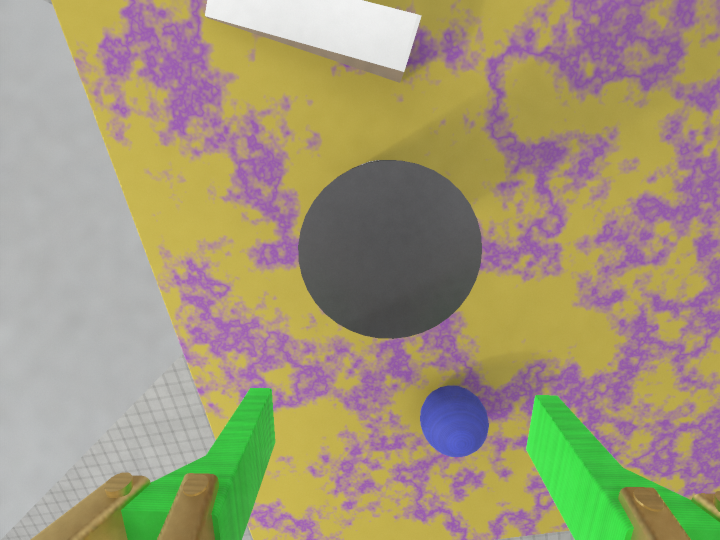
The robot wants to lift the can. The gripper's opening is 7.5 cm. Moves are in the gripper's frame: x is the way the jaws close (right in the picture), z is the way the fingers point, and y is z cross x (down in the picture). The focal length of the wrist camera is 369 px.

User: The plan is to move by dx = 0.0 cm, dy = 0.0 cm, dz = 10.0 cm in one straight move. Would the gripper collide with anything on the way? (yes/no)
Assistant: yes

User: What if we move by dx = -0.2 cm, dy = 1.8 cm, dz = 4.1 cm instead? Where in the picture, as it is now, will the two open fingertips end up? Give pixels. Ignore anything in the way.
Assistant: (297, 387) and (479, 391)

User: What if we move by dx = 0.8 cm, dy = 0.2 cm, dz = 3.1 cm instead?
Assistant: (316, 368) and (517, 372)
